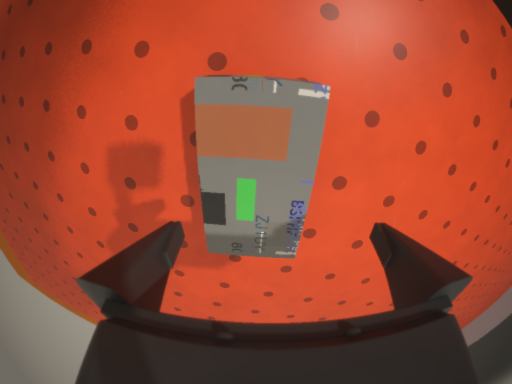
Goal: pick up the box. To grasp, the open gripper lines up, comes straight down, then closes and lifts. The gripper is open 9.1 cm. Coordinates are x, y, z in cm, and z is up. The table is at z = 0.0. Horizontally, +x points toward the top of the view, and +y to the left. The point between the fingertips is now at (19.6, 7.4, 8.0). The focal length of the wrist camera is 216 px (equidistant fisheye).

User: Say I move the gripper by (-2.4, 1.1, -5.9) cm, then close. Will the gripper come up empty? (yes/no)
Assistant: no

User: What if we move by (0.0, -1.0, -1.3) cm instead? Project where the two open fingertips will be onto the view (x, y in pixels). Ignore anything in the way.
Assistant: (208, 212) and (377, 213)

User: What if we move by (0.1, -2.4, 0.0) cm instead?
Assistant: (232, 230) and (408, 226)

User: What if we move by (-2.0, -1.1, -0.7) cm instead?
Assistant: (213, 248) and (372, 246)

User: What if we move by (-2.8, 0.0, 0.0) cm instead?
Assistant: (194, 265) and (355, 265)
